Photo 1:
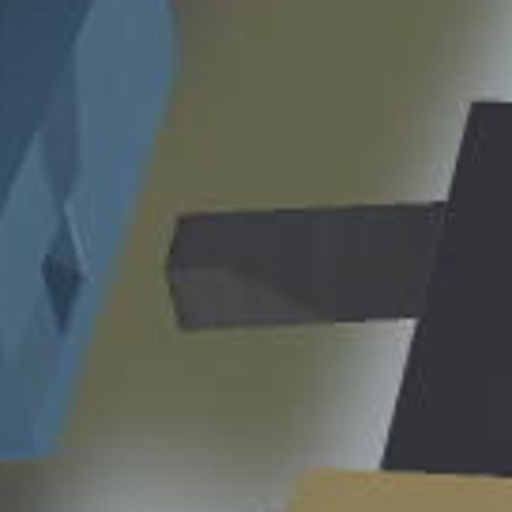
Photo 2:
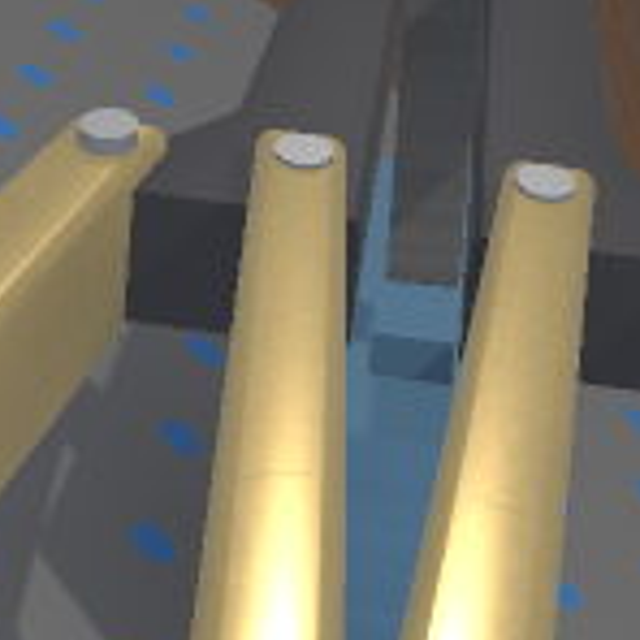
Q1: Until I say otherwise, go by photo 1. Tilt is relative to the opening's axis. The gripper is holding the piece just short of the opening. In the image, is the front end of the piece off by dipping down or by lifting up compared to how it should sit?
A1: down
